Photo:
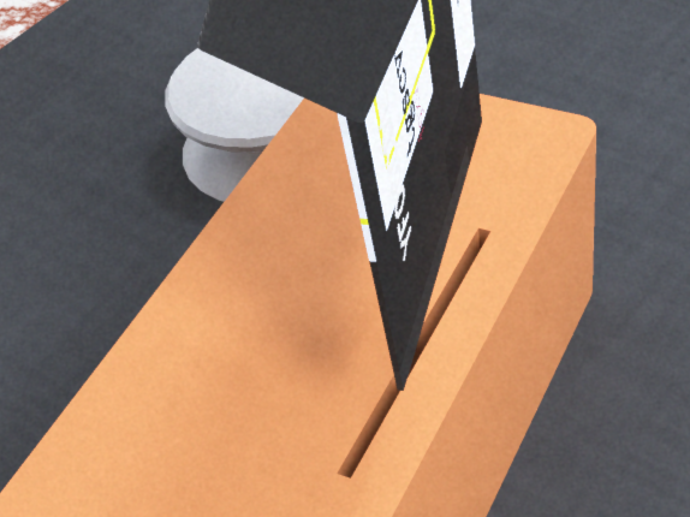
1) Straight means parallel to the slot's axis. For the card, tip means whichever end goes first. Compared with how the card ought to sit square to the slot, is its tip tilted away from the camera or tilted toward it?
Away from the camera
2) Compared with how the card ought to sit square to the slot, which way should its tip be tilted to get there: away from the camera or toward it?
Toward it
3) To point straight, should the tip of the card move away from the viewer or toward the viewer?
toward
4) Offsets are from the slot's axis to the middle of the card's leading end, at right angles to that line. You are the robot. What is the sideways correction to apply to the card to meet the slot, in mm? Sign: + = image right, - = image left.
-5 mm
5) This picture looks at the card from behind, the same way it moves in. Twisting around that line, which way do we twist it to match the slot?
Clockwise.
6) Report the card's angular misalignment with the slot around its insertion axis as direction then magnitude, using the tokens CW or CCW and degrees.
CCW 11
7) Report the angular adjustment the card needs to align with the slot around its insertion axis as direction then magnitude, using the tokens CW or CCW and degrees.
CW 11
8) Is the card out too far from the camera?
Yes
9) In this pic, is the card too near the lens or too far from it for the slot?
Too far
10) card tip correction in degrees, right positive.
-2
